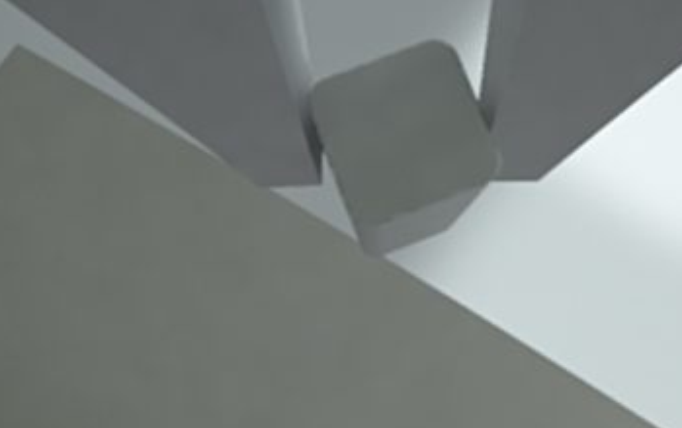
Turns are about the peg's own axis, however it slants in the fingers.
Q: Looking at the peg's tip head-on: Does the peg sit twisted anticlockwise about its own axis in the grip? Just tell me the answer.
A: No
